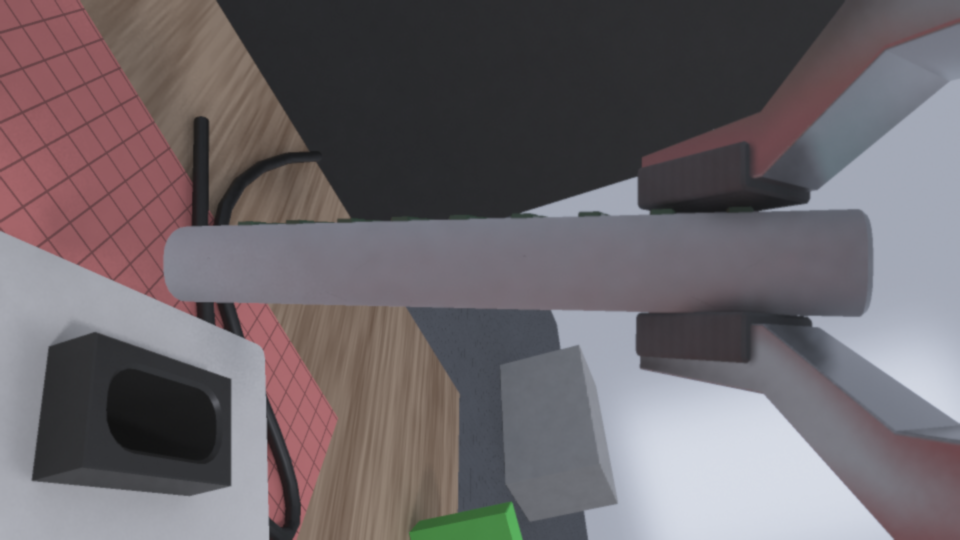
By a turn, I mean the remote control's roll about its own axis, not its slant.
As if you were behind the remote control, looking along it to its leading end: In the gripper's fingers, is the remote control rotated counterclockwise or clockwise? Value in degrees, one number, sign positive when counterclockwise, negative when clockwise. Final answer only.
7
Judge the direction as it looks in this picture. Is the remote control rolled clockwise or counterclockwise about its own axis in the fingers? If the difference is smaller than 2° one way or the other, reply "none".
Counterclockwise
